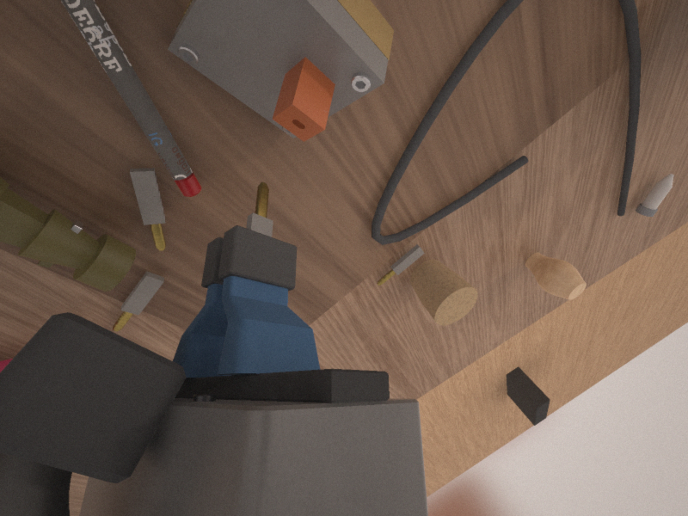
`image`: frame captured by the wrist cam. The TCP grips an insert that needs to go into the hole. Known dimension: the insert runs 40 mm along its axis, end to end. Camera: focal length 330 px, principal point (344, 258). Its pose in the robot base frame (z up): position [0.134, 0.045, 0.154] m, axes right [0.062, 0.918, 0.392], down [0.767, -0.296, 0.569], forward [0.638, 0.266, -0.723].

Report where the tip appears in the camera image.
(263, 183)
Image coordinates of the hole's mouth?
(298, 124)
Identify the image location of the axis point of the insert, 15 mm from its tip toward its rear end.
(260, 217)
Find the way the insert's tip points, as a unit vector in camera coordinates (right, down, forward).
[-0.01, -0.93, 0.37]
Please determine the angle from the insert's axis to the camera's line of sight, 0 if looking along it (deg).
57°
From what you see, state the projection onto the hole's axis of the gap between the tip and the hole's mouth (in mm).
11.8 mm
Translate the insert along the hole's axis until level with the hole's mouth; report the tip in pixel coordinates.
(271, 157)
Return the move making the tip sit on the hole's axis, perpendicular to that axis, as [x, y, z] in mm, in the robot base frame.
[-16.3, 8.3, 18.5]
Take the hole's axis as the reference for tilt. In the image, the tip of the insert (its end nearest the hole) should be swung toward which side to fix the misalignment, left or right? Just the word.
right
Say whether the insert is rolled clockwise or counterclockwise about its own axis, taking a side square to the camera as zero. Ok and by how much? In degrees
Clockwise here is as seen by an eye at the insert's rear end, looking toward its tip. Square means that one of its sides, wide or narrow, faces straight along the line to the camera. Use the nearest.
clockwise, 30°
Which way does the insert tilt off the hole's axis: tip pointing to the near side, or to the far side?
far side
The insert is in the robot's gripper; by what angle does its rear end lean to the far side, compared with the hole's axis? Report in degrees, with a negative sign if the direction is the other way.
-7
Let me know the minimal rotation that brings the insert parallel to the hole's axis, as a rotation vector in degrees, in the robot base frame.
[9, 5, -3]
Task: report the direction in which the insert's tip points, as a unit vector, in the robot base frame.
[-0.48, 0.37, -0.80]
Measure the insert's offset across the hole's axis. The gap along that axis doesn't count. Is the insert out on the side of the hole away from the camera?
Yes
